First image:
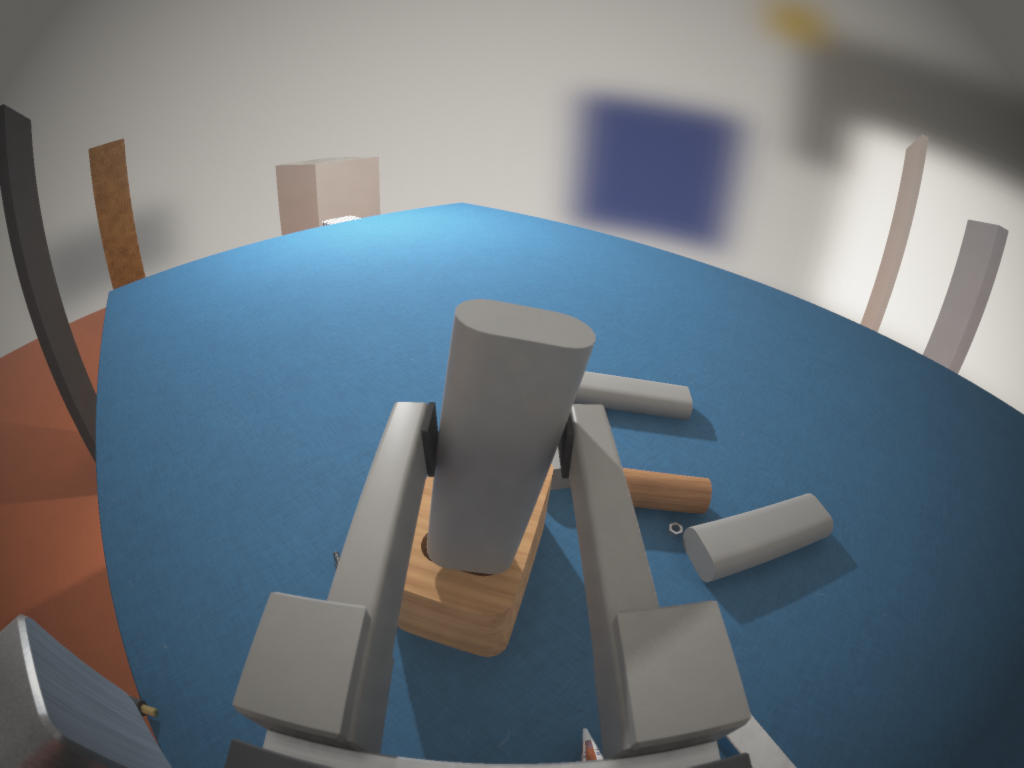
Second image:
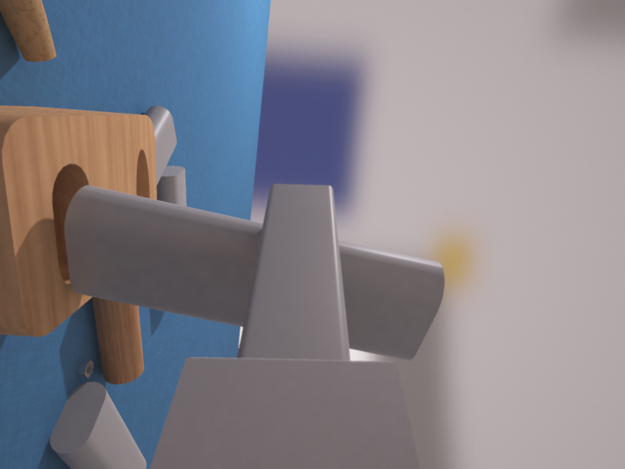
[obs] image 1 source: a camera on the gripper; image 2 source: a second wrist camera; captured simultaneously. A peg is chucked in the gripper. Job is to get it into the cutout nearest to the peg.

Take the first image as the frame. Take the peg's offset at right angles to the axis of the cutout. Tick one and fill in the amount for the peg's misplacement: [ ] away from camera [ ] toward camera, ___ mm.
Toward camera, 4.1 mm

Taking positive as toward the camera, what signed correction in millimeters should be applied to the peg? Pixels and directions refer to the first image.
-4.1 mm

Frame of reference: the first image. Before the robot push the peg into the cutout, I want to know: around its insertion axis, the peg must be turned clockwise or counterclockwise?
Clockwise

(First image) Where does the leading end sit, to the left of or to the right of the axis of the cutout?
right

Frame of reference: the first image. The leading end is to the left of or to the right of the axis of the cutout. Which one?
right

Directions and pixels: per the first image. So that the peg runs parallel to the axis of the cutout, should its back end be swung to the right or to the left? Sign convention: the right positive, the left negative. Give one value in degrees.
-8

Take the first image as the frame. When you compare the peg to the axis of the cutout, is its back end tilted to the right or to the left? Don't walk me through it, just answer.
right

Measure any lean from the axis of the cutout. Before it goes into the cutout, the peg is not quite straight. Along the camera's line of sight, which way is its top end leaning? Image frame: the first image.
Toward the camera
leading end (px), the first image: [470, 552]
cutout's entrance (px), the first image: [463, 550]
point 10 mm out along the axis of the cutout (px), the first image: [463, 538]
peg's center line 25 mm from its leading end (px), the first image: [477, 522]
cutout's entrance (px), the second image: [75, 226]
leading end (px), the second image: [84, 241]
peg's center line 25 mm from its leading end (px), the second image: [156, 256]
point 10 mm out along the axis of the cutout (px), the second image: [104, 228]
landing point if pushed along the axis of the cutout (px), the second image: [72, 240]
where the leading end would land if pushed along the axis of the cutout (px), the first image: [470, 557]

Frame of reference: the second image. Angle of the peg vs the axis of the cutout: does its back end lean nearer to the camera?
no

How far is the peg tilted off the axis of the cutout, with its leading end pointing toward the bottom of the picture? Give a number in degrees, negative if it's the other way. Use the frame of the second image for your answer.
-8

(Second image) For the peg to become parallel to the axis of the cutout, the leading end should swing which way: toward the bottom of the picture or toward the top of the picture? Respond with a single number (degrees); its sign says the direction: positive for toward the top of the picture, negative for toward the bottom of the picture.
-8
